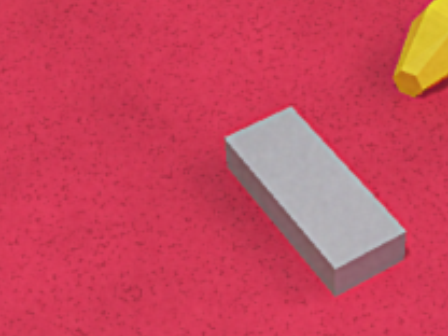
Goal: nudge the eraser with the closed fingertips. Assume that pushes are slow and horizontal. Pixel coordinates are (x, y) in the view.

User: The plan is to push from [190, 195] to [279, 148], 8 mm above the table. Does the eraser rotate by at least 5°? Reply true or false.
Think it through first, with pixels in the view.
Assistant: In the view, it goes mostly right.
The center of mass is at [312, 197].
The push's line passes above the center of mass.
Pushing right, above the center of mass, turns it clockwise.
Answer: true
